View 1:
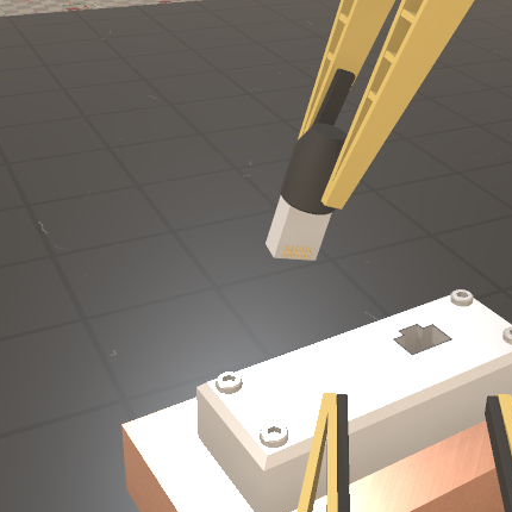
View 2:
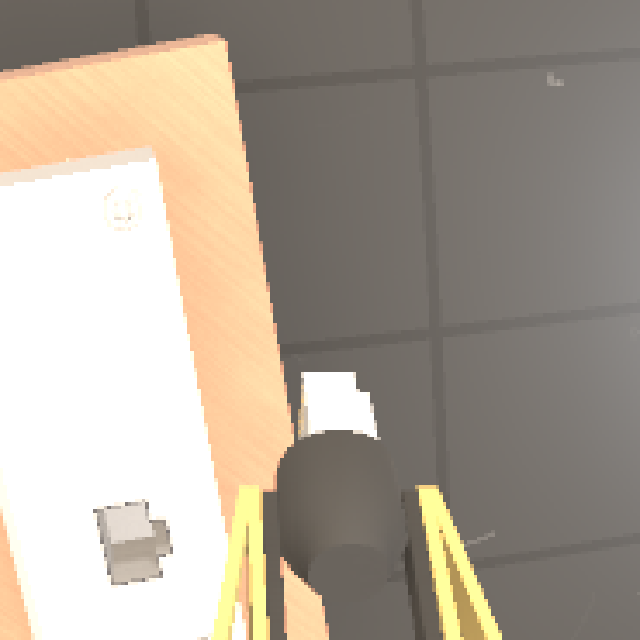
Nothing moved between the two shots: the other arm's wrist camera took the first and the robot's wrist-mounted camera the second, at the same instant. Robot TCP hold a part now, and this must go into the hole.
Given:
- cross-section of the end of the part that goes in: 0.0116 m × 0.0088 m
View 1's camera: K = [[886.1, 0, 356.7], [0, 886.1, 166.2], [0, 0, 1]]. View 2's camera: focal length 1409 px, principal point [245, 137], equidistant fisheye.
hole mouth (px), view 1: [422, 339]
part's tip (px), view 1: [290, 252]
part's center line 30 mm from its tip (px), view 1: [325, 146]
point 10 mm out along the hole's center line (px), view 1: [425, 305]
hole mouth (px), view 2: [128, 543]
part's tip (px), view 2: [325, 407]
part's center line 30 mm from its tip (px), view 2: [345, 550]
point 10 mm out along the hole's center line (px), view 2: [130, 572]
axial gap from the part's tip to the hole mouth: 16 mm
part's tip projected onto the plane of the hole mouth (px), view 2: [307, 373]
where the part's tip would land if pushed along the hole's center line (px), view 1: [289, 306]
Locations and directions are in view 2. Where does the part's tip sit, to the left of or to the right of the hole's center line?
right
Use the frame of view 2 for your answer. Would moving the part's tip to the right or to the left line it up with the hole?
left
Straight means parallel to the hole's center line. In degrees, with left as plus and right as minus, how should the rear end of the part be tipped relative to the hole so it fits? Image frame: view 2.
-7°
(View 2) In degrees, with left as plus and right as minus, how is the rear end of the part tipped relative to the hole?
+7°
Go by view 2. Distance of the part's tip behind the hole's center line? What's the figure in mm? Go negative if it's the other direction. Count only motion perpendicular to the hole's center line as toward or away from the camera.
-19
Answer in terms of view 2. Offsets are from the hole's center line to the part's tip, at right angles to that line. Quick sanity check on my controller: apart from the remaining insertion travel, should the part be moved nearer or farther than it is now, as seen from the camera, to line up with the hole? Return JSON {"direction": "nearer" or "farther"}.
{"direction": "farther"}
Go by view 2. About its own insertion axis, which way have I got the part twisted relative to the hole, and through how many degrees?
Clockwise, through 11 degrees.
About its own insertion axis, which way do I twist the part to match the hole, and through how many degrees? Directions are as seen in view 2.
Counterclockwise, through 11 degrees.
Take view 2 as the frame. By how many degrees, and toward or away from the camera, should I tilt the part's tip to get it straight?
14 degrees, away from the camera.
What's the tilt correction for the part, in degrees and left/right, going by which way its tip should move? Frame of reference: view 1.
15° right
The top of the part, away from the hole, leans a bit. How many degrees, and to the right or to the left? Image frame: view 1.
15° to the right
